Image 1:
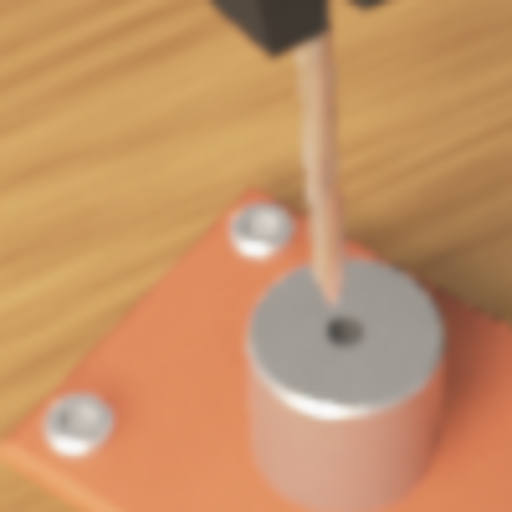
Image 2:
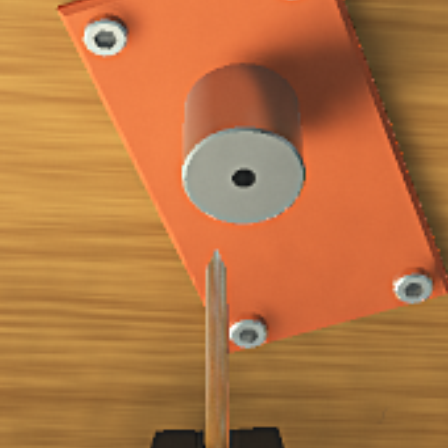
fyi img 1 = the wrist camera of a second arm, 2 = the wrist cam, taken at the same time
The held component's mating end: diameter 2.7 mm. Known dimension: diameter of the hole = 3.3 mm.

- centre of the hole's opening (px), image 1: (345, 331)
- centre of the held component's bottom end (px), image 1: (332, 304)
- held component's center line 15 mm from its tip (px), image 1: (323, 174)
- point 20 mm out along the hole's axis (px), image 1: (346, 178)
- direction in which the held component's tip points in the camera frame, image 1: [0.06, 0.76, 0.65]
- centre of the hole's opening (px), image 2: (244, 178)
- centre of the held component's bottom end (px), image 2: (216, 250)
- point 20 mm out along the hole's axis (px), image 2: (247, 283)
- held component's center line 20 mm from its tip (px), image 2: (216, 359)
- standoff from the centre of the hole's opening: 10.3 mm
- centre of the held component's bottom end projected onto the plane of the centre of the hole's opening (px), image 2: (216, 198)
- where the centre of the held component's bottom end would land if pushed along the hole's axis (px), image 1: (332, 379)
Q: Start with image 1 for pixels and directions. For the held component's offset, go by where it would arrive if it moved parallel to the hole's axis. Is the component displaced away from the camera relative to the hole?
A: No
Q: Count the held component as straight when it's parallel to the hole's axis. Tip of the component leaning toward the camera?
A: Yes
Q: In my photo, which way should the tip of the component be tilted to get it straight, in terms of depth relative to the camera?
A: Away from the camera
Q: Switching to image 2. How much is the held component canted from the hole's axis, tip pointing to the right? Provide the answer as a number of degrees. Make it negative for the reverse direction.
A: 0
